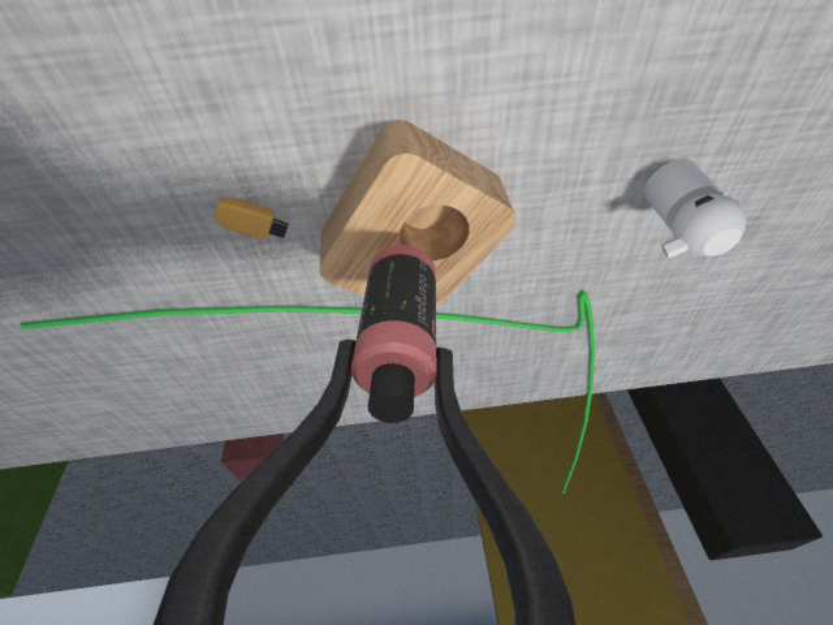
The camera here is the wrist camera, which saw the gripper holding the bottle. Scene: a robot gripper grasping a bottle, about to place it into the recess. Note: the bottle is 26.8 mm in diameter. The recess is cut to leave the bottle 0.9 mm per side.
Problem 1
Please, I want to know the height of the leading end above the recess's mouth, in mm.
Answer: 9
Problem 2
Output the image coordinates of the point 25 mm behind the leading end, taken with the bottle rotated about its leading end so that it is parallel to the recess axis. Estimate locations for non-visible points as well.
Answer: [408, 316]
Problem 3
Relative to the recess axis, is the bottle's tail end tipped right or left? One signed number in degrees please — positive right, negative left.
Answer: -6
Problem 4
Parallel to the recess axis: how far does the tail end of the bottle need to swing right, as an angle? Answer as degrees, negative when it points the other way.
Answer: 6
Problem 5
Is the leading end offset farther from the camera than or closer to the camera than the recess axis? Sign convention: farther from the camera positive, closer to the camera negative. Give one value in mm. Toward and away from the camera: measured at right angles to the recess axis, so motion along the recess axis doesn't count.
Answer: 9
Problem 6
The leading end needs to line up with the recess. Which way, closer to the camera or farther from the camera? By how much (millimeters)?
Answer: 9 mm closer
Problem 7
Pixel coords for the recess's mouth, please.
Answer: [434, 234]
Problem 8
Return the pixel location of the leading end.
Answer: [403, 270]
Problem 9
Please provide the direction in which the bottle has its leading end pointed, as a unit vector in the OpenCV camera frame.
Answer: [0.03, -0.65, 0.76]
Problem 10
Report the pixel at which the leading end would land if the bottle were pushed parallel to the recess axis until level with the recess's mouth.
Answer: [401, 256]
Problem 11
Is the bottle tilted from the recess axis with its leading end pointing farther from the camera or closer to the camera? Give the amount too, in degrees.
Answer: 9° farther
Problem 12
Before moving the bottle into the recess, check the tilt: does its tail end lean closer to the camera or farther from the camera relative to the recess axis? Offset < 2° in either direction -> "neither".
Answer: closer
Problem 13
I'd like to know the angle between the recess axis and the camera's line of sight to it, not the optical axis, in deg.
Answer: 40
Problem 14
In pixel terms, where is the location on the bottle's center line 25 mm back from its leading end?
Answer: [399, 309]
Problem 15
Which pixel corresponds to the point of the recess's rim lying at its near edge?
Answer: [431, 205]
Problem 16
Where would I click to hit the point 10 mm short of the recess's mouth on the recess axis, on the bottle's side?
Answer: [438, 250]
